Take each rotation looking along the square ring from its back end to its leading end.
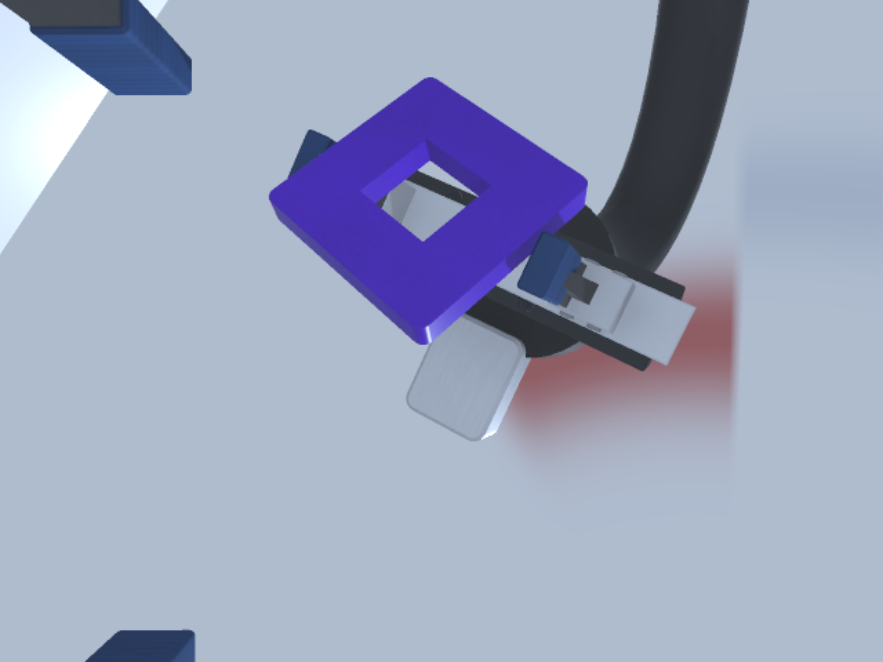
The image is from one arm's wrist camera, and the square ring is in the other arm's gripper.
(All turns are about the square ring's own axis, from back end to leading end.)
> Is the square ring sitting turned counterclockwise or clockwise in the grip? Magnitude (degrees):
15.0 degrees counterclockwise

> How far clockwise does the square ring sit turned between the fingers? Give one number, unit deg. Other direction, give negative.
-15.0
